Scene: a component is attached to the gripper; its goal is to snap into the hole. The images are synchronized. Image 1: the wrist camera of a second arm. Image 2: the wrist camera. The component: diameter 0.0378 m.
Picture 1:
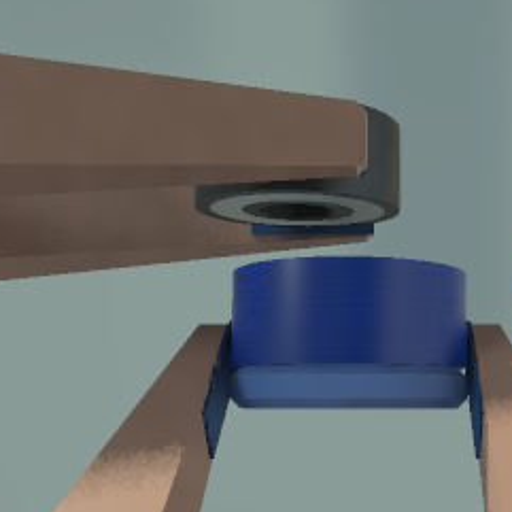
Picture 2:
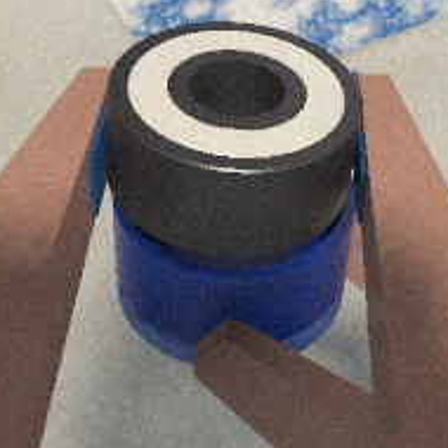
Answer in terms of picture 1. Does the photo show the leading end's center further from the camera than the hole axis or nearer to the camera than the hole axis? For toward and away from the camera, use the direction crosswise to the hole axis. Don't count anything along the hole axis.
further
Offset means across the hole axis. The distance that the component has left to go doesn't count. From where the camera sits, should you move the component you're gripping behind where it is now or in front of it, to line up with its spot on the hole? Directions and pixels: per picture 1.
In front
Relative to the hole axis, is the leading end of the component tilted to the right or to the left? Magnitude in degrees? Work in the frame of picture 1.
right, 0.1 deg
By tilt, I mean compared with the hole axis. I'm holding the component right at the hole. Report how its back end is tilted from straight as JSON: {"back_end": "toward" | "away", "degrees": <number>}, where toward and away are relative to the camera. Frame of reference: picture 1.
{"back_end": "toward", "degrees": 2.8}
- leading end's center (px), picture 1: (298, 211)
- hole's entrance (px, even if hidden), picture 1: (350, 276)
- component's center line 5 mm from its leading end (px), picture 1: (298, 184)
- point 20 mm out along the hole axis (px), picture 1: (351, 170)
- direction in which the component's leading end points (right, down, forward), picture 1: [0.00, 1.00, -0.06]
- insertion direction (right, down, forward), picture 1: [0.00, 0.99, -0.11]
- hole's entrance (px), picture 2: (235, 186)
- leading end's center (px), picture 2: (229, 168)
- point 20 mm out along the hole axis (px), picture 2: (240, 93)
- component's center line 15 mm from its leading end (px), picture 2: (237, 91)
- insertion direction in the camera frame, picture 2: [-0.07, 0.82, 0.57]
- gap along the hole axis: 12.4 mm
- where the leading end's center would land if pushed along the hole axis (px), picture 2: (226, 226)
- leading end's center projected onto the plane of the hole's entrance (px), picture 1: (297, 277)
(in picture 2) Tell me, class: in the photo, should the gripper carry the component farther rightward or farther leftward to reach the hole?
It should carry it farther rightward.
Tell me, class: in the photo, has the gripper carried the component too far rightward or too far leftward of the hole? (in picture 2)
It has carried it too far leftward.
